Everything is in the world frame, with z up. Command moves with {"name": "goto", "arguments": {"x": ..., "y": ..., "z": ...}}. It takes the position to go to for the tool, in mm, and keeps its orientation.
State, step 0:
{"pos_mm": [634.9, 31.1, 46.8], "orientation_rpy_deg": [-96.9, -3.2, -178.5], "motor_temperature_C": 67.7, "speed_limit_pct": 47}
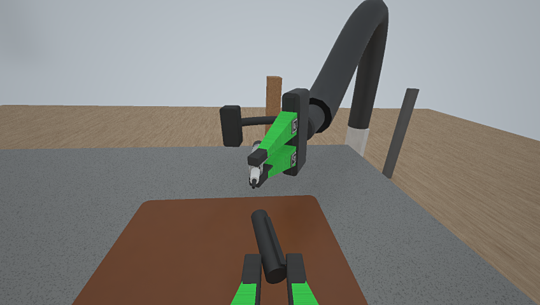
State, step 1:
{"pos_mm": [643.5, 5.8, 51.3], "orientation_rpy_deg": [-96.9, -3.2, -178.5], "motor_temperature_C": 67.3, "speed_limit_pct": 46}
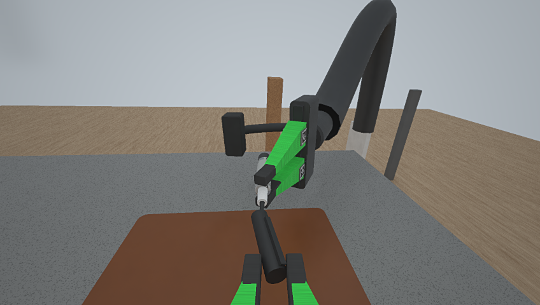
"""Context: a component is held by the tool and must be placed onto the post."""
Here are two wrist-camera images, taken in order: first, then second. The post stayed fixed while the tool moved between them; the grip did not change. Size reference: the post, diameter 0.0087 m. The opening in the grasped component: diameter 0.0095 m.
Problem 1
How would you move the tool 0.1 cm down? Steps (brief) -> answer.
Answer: Now at [643.5, 5.8, 51.3]
Move by [0.0, 0.0, -1.0]
x: 643.5 + 0.0 = 643.5
y: 5.8 + 0.0 = 5.8
z: 51.3 - 1.0 = 50.3
So: {"name": "goto", "arguments": {"x": 643.5, "y": 5.8, "z": 50.3}}
